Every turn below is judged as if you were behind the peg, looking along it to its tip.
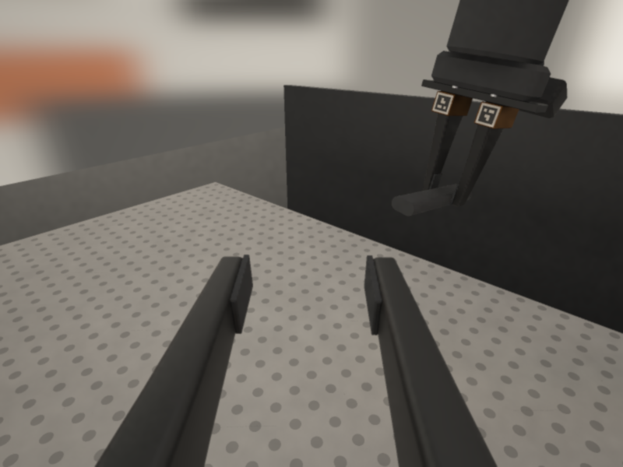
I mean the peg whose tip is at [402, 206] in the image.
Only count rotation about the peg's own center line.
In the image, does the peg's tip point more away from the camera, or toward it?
toward
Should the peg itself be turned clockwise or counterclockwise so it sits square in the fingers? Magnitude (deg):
counterclockwise, 1 degree
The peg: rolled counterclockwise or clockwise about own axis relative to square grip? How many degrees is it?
clockwise, 1 degree
